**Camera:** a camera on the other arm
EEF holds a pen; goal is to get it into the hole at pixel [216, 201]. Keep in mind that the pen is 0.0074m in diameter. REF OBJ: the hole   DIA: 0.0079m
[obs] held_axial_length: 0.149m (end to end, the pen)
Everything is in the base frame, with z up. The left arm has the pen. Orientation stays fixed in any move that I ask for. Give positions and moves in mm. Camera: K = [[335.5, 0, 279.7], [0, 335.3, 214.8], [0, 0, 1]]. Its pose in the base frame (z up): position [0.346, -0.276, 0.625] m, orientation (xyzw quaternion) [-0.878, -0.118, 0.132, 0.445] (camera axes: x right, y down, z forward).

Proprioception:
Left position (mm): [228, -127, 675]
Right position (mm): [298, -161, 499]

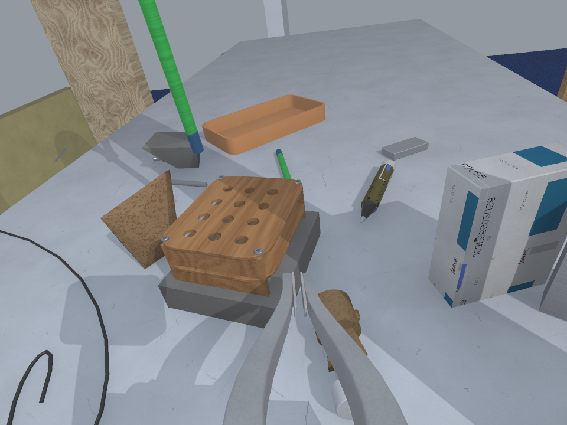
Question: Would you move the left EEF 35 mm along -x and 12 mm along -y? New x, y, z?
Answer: [193, -139, 675]
